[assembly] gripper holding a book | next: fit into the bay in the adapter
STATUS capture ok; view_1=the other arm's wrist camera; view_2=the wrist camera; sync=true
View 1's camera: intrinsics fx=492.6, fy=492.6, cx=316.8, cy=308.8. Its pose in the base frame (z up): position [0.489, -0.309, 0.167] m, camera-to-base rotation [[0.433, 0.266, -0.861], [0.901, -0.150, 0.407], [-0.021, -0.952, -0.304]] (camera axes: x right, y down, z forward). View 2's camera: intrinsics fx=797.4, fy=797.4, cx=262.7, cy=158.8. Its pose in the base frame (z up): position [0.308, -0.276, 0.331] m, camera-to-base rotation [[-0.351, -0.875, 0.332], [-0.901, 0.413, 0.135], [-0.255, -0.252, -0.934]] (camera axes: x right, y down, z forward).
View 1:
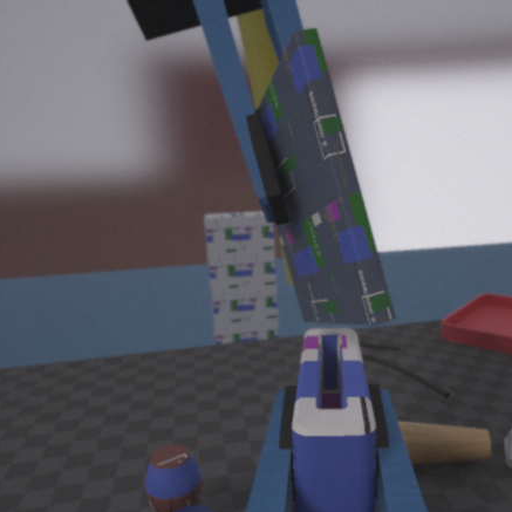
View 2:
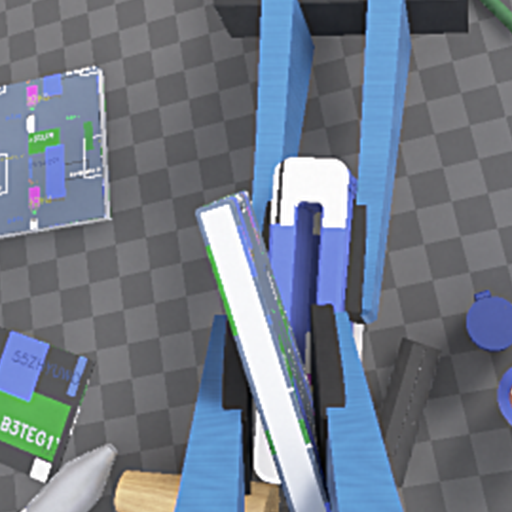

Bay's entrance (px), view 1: (330,363)
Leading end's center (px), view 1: (341,320)
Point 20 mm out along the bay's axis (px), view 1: (329,310)
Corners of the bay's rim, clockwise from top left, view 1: (320,333), (338,332), (345,408), (318,408)
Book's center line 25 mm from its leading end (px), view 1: (322,252)
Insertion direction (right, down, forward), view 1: [0.02, 0.97, 0.25]
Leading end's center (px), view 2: (275,319)
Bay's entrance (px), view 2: (301,325)
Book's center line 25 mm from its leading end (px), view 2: (275,337)
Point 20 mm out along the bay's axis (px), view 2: (286,325)
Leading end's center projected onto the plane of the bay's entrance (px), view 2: (288,319)
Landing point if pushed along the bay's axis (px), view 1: (341,364)

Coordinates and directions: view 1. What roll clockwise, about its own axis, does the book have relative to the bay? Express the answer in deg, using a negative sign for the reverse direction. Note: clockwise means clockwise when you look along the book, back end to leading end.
-21

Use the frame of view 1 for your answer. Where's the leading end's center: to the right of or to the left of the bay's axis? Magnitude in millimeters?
4.1 mm right

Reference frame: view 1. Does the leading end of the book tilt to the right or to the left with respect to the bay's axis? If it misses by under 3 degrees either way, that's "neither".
Right

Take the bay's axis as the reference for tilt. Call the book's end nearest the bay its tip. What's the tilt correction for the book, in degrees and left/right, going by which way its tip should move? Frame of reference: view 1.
15° left

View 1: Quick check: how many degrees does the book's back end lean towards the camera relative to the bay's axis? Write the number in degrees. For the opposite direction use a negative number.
-9

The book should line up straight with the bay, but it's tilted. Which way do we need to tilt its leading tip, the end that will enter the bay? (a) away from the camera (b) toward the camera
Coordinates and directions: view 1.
a

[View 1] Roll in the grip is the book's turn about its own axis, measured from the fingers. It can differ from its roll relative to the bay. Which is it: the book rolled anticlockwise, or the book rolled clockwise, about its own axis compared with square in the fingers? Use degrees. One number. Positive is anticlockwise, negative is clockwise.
+16

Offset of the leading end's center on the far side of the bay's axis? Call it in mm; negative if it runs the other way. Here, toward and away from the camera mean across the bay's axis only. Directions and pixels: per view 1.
-1.2

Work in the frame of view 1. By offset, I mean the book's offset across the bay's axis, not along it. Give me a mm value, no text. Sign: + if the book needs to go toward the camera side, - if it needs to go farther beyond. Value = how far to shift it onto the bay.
-1.2

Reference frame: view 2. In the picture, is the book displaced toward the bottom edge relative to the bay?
No

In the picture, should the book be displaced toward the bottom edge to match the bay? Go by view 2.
Yes
